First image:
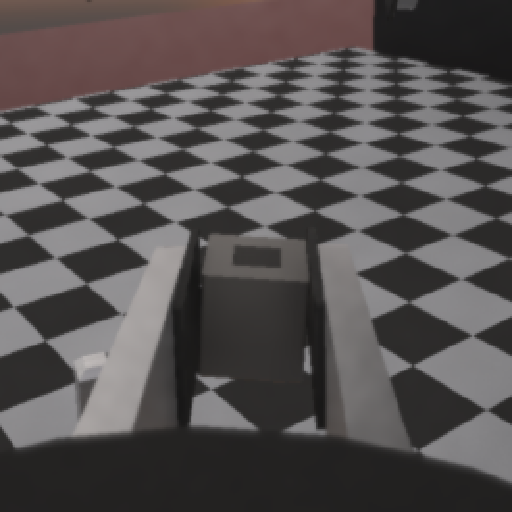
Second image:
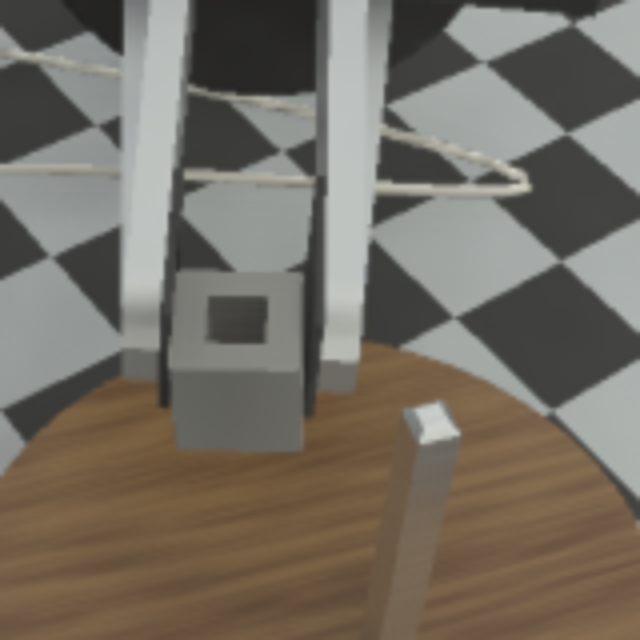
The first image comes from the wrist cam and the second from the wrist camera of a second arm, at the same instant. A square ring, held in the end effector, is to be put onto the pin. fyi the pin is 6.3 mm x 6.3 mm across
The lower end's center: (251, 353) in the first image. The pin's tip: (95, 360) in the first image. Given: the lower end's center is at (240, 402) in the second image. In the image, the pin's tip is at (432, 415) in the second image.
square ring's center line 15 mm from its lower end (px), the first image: (256, 266)
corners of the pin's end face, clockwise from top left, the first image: (82, 356), (104, 352), (108, 363), (85, 368)
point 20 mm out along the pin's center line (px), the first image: (88, 245)
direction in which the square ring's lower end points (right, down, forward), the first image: [-0.06, 0.98, 0.17]
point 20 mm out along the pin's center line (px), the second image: (452, 313)
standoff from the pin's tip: 0.9 mm
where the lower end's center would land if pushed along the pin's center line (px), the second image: (240, 407)
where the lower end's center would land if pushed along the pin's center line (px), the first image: (251, 358)

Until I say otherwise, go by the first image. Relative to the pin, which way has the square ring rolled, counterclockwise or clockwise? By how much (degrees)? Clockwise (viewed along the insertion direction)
clockwise, 20.7°

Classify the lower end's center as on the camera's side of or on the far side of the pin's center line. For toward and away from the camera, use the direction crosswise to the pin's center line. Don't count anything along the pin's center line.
camera's side

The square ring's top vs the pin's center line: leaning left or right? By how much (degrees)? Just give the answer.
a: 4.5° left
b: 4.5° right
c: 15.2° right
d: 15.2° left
b

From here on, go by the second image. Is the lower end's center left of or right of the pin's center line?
left

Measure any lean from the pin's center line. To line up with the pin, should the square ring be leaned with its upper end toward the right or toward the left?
Its upper end should be leaned toward the right.

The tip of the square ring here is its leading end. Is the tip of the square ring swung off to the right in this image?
Yes.
